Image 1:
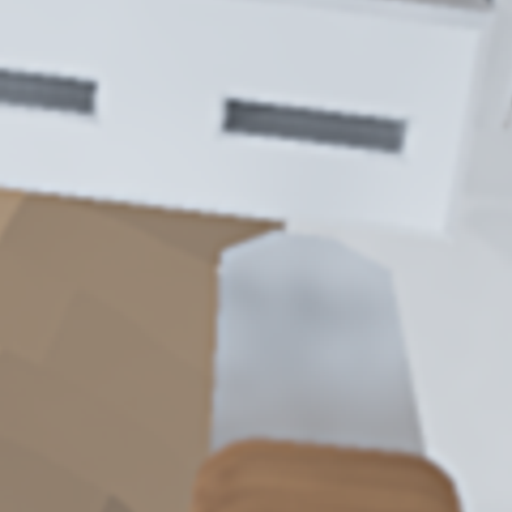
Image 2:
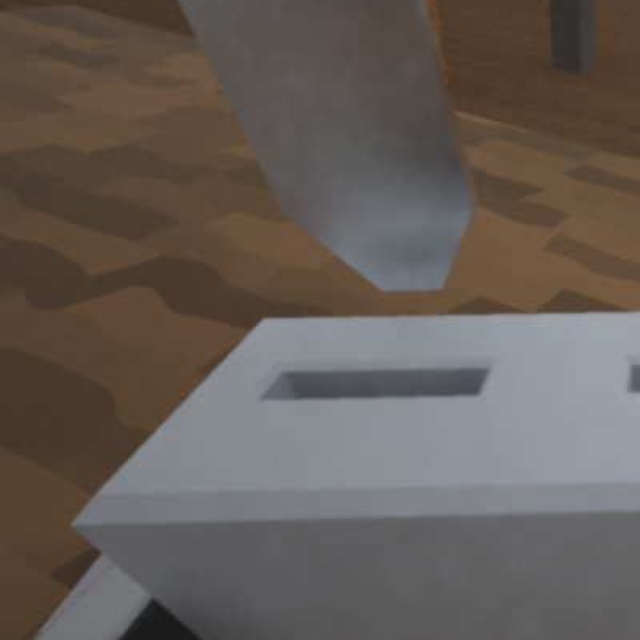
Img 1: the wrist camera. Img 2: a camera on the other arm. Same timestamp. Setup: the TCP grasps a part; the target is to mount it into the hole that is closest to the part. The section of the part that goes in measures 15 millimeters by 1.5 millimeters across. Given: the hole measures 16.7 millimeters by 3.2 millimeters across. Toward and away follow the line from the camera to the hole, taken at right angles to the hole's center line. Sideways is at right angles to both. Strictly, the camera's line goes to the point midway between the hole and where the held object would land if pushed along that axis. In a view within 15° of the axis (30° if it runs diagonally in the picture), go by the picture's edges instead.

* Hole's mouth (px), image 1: (315, 128)
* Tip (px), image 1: (303, 238)
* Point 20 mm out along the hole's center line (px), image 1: (323, 200)
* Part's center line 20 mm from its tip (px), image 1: (309, 322)
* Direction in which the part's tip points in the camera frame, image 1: [-0.04, -0.54, 0.84]
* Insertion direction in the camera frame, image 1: [-0.04, -0.54, 0.84]
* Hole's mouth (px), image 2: (375, 378)
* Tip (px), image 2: (413, 287)
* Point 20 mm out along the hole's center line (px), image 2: (254, 127)
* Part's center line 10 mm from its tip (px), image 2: (374, 184)
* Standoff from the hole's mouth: 2 mm
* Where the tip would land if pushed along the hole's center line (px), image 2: (420, 305)
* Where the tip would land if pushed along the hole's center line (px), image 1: (303, 230)

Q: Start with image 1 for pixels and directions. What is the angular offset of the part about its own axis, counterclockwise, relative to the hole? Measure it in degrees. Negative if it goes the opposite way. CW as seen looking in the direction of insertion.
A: 0

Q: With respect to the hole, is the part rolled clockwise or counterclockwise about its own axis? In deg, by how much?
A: 0 deg

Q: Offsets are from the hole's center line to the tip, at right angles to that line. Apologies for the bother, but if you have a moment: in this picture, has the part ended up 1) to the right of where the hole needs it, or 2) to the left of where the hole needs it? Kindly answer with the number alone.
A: 2

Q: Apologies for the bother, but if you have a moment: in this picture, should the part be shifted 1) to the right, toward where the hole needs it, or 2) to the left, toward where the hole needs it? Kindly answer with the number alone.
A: 1

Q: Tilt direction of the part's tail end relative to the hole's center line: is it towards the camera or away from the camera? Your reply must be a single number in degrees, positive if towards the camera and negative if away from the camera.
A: 0

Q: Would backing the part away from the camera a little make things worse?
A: Yes

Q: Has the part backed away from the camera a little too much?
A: Yes
